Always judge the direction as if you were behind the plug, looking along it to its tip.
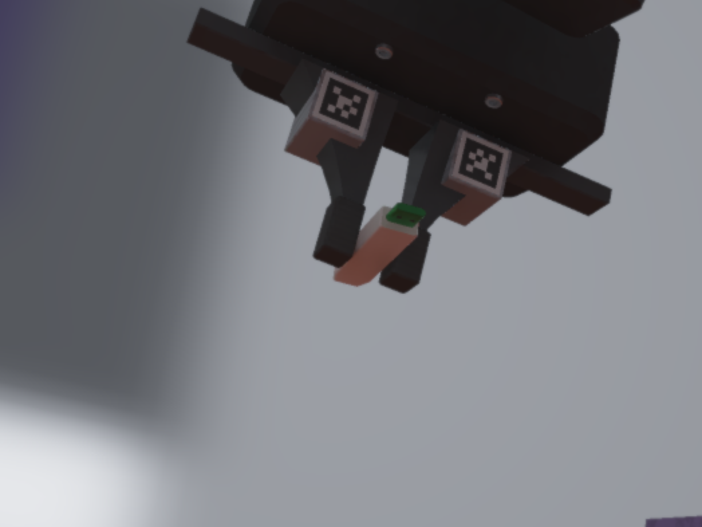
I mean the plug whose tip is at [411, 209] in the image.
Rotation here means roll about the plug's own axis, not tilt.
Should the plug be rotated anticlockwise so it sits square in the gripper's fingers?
yes
